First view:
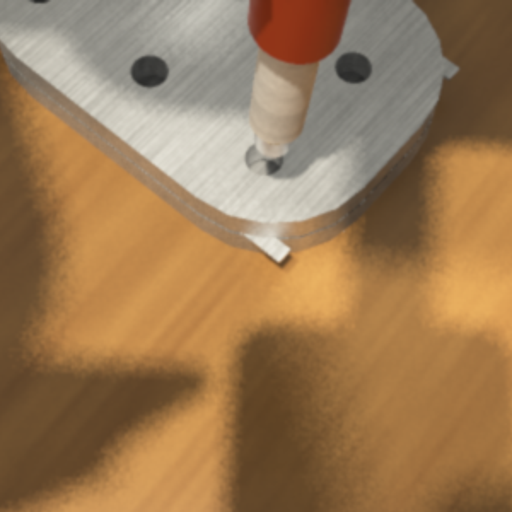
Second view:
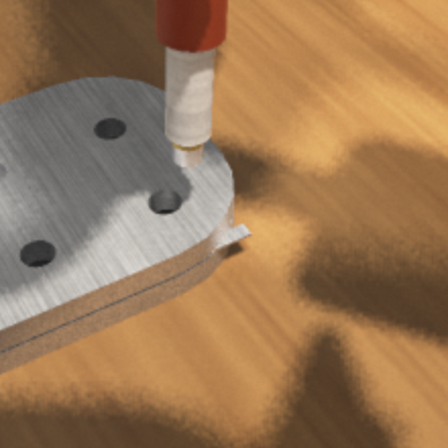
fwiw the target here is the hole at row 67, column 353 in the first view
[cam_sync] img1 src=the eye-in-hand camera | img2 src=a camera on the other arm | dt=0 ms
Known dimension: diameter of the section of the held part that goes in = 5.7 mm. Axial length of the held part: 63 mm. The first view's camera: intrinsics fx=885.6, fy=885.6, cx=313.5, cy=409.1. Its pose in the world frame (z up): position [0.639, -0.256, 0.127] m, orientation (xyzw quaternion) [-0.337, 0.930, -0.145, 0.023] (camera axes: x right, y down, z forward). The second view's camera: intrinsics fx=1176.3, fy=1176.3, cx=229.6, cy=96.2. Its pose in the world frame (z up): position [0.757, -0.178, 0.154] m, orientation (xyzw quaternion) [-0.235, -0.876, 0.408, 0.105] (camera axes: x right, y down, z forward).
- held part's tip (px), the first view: x=272, y=141
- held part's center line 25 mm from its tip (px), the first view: x=293, y=31
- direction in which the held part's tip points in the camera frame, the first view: [-0.15, 0.26, 0.95]
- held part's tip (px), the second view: x=187, y=158
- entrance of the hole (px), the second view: x=110, y=128
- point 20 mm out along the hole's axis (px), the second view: x=102, y=49
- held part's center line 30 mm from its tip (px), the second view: x=191, y=15
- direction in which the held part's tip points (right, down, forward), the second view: [-0.04, 0.81, 0.58]
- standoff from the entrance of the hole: 12 mm
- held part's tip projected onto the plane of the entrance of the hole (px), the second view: x=189, y=203
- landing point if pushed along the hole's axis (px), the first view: x=271, y=182
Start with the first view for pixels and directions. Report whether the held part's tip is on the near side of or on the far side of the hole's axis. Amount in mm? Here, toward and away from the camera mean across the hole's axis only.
near side, 24 mm
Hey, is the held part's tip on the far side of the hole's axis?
no
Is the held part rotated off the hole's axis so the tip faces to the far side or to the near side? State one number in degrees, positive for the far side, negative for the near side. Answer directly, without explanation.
1
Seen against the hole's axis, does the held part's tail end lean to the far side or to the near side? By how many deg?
near side, 1 deg
